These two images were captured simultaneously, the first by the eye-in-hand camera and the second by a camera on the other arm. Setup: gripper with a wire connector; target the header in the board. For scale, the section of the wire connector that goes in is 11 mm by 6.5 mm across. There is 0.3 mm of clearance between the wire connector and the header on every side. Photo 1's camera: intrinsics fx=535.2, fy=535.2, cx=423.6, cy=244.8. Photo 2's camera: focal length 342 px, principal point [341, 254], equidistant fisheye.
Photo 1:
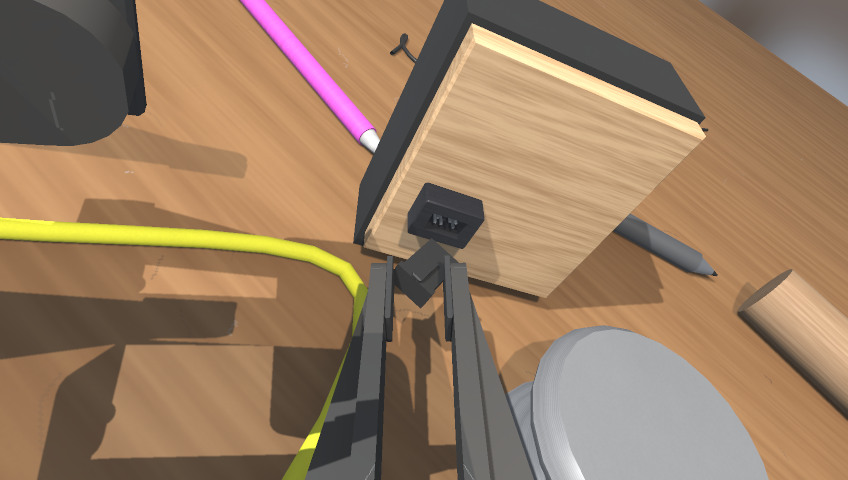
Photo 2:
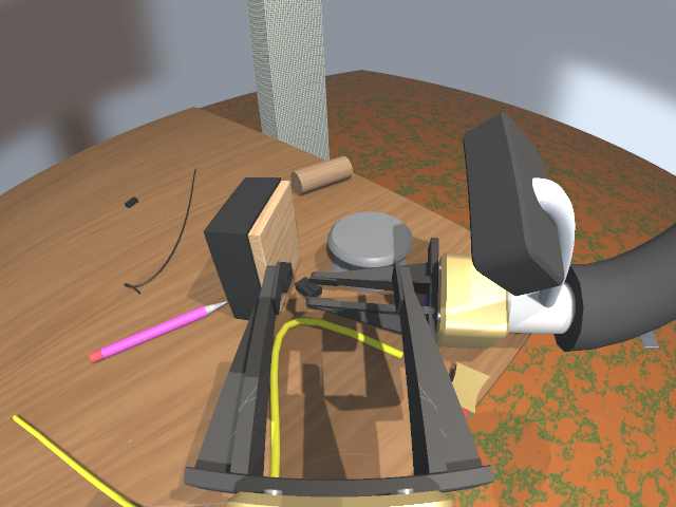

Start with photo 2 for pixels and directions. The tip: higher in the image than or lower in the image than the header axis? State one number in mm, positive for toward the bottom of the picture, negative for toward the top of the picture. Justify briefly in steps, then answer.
Tip at [300, 282], header at [289, 277]
Gap along the axis ≈ 8.0 mm
Pushed straight in, it lands at [290, 281]
Its miss has a component of 4.0 px toward the bottom of the picture
Scale that way ≈ 1.31 px/mm
Offset = 4.0 / 1.31 = 3.1 mm
=> 3.1
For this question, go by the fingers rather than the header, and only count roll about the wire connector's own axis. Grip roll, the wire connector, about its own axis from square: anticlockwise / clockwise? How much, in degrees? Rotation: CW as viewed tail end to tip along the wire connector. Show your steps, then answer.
Across its tip, its midline runs from [294, 286] to [305, 279]
Square in the fingers, that would run from [295, 288] to [304, 277]
So it's rolled about 31° clockwise
=> clockwise, 31 degrees
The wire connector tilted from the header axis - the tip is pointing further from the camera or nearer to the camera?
further
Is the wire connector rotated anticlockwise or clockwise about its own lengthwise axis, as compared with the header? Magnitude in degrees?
clockwise, 3 degrees
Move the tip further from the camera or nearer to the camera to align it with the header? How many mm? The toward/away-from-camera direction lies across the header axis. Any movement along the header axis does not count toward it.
nearer, 3.8 mm
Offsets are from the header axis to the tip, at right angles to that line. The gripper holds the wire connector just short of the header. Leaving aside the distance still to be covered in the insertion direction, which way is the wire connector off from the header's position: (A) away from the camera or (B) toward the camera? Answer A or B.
A
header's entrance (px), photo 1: [445, 226]
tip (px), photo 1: [441, 256]
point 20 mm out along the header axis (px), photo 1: [448, 277]
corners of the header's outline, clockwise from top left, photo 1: [432, 213], [468, 224], [457, 239], [423, 228]
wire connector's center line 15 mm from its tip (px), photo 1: [414, 281]
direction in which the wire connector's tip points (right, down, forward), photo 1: [0.51, -0.45, 0.73]
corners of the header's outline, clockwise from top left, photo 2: [290, 269], [291, 276], [287, 286], [286, 279]
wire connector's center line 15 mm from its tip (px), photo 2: [313, 292]
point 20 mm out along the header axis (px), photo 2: [314, 280]
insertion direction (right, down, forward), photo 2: [-0.99, -0.08, 0.14]
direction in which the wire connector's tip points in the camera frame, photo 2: [-0.72, -0.42, 0.55]
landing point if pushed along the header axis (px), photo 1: [440, 237]
